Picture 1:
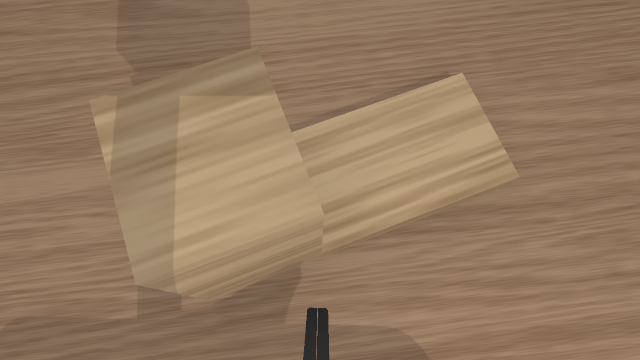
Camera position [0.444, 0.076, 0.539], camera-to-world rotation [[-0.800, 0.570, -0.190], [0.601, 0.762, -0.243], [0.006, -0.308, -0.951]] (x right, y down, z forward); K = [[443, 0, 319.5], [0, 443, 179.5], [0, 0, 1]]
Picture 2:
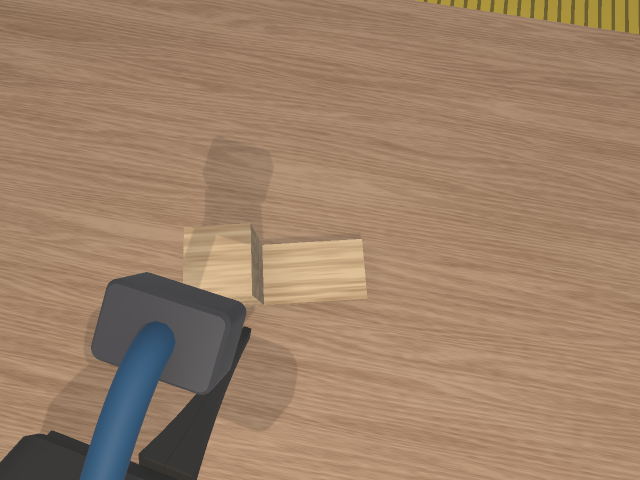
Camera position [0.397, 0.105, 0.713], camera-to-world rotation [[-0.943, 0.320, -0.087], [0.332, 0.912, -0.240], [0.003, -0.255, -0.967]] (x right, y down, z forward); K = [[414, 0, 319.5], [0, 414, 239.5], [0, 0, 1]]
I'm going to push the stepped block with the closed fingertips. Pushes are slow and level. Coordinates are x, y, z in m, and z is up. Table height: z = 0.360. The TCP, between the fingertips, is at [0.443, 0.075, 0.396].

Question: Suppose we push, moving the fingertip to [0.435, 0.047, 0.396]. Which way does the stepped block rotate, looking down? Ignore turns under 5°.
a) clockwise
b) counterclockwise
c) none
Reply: c

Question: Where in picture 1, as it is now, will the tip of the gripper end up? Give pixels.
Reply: [287, 229]

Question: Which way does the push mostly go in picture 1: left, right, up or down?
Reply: up

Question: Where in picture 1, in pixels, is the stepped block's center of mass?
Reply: [272, 186]

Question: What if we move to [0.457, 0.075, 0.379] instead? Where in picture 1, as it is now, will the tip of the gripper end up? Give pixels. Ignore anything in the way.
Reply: [285, 343]

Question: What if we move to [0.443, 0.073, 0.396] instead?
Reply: [314, 313]

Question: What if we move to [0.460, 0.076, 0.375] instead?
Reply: [281, 349]

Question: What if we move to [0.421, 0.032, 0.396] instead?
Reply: [295, 172]
